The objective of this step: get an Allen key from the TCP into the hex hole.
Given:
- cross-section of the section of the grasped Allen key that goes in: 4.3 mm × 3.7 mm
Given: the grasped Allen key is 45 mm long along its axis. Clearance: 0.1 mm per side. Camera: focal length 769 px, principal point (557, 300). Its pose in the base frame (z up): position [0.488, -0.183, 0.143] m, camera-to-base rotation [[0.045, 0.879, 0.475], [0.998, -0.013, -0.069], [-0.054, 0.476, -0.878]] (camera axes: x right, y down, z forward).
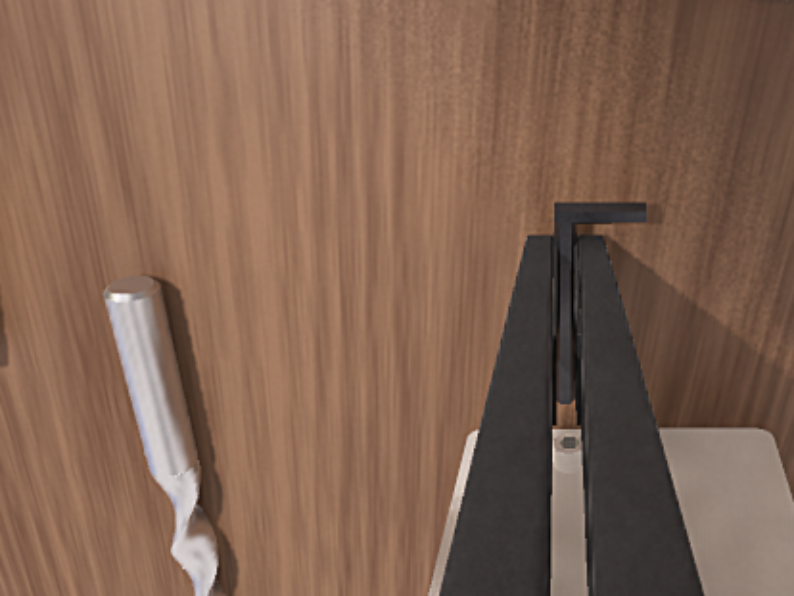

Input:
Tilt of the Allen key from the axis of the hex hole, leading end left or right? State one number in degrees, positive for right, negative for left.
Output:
-2

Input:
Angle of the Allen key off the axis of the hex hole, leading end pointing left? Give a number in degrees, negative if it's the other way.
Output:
+2

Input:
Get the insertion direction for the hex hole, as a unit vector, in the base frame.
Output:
[1.00, 0.00, 0.00]

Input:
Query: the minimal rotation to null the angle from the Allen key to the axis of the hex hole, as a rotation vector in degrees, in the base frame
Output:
[0, 0, 2]

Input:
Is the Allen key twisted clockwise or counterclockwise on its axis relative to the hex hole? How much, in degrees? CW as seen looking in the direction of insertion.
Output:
Hard to tell from this view: somewhere between 5° clockwise and 31° counterclockwise. I'd look again from closer, or from another side.

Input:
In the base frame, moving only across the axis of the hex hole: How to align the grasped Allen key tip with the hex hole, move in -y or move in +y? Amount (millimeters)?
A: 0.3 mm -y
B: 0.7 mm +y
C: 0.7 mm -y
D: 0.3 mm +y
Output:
B

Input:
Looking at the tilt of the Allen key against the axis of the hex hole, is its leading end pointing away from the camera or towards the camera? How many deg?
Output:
0°

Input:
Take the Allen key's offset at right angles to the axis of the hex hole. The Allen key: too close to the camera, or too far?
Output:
Too far

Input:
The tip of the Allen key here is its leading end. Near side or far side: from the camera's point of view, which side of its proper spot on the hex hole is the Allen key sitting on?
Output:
Far side

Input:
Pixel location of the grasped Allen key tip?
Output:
(565, 399)

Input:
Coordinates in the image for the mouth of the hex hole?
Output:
(569, 442)

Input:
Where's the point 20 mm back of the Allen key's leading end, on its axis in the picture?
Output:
(565, 318)

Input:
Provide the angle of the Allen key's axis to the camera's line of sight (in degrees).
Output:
54

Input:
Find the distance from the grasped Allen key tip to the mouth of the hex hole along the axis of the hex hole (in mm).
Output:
8.8

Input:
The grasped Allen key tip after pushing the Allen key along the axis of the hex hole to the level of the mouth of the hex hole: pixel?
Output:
(566, 432)
